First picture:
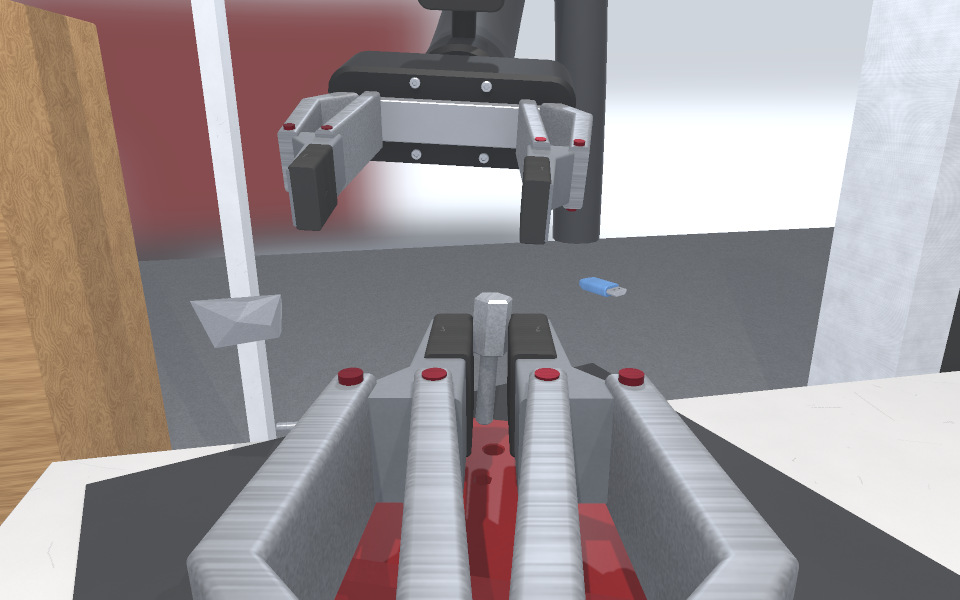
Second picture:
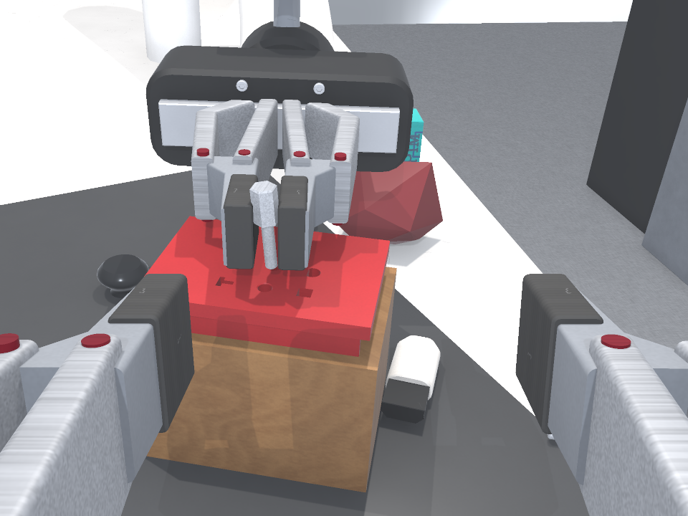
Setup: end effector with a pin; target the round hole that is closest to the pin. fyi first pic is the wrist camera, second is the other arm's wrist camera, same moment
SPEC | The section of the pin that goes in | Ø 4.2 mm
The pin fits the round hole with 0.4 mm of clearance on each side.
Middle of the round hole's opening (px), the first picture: (493, 449)
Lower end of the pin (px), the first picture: (483, 422)
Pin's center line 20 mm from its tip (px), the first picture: (490, 344)
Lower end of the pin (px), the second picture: (271, 266)
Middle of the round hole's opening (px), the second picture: (264, 287)
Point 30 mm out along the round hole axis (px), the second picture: (263, 212)
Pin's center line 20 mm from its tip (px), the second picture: (266, 217)
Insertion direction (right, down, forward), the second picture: [-0.05, 0.85, 0.53]
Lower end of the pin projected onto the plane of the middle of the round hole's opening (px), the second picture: (271, 286)
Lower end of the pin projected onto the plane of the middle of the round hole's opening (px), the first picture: (483, 451)

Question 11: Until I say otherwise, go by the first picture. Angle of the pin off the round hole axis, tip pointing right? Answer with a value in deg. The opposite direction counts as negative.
-4.3

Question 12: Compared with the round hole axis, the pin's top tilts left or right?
Right

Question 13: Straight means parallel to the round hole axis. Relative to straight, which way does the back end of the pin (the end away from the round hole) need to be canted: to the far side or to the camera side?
Camera side

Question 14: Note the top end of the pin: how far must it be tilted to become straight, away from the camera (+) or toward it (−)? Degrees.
-2.4°

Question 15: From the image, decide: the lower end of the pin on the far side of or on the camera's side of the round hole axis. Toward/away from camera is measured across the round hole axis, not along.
Camera's side

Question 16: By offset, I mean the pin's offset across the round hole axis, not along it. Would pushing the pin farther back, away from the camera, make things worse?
No
